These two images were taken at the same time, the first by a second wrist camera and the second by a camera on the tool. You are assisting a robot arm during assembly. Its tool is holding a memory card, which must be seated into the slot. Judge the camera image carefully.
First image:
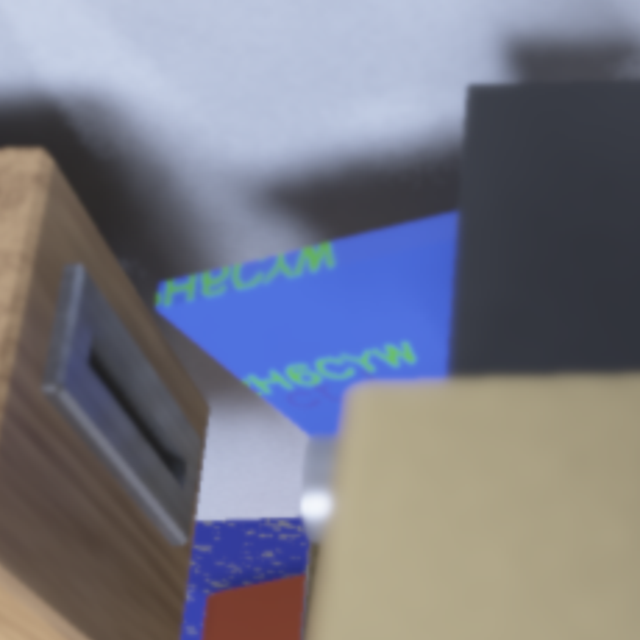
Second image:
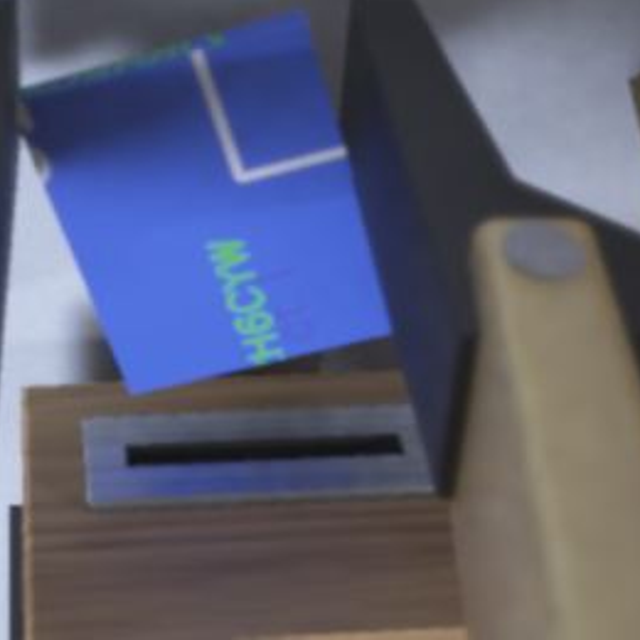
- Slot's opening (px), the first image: [141, 417]
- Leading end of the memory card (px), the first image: [246, 372]
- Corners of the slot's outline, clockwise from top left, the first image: [92, 331], [187, 462], [183, 490], [87, 363]
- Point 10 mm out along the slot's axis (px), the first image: [274, 414]
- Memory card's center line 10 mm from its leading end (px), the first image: [364, 347]
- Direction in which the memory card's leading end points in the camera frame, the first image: [-0.93, 0.22, 0.28]
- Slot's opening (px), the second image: [264, 449]
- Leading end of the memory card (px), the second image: [263, 355]
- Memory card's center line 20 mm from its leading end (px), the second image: [197, 176]
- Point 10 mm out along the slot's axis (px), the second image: [270, 364]
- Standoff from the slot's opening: 7.4 mm
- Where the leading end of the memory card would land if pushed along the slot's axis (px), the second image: [258, 417]
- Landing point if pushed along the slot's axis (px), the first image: [149, 374]

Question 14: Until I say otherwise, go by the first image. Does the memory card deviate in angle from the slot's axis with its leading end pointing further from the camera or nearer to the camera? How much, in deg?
16° further

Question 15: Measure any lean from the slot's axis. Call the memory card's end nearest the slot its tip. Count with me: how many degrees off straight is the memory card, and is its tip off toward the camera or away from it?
16 degrees, away from the camera.

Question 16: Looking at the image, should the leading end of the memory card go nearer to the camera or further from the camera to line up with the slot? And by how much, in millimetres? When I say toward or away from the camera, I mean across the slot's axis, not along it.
1.6 mm nearer

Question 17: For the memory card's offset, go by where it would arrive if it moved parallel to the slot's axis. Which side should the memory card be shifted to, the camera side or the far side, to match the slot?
The camera side, 1.6 mm.

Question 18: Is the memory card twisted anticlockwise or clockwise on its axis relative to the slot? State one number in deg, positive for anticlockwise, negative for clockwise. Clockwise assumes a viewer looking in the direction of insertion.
-4

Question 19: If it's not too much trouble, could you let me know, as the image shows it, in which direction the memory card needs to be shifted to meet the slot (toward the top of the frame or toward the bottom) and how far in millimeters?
Toward the bottom of the frame, 3.2 mm

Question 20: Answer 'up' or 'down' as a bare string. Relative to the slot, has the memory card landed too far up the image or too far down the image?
up

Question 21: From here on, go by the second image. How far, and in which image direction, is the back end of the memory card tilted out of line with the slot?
18° to the left

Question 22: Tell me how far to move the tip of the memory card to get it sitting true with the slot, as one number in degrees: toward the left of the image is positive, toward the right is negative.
18°
